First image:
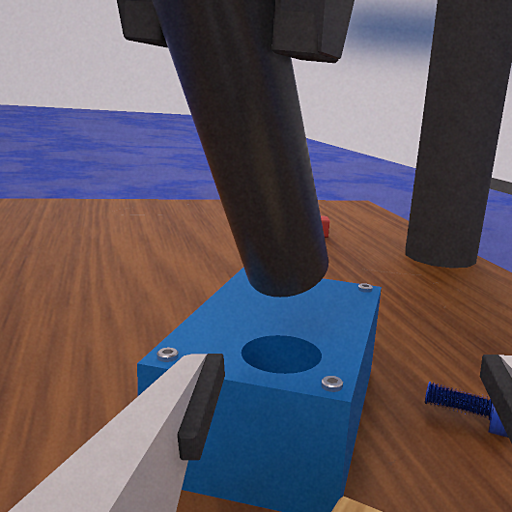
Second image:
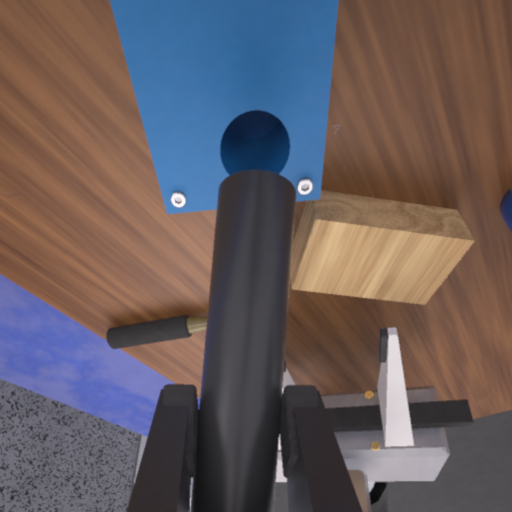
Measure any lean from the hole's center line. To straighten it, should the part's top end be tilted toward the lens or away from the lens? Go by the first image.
Away from the lens, 27 degrees.
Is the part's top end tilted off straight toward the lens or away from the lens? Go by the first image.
Toward the lens, 27 degrees.
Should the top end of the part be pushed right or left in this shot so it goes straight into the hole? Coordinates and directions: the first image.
Right.
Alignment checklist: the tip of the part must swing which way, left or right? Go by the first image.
left
